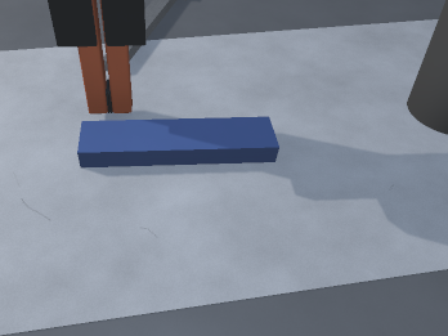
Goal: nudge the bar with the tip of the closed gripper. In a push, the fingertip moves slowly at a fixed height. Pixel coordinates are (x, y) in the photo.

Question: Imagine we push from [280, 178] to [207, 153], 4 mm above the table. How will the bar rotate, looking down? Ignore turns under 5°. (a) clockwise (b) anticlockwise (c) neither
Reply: b
